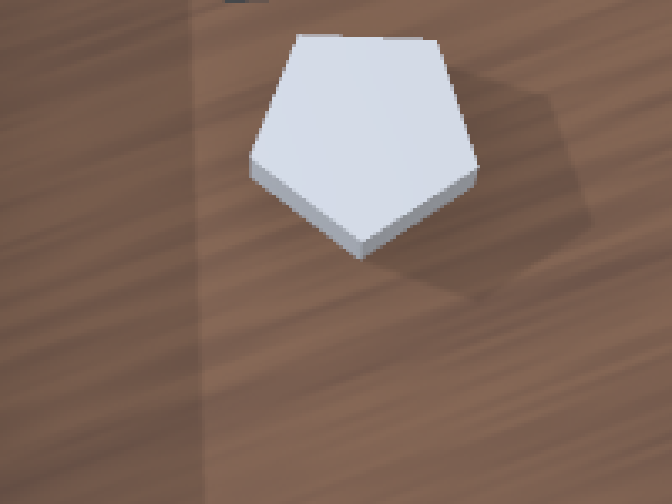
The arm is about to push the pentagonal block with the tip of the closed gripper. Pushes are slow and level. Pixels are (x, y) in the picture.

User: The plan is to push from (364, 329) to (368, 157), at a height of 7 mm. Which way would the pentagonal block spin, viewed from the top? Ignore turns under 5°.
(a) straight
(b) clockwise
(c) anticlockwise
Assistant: a
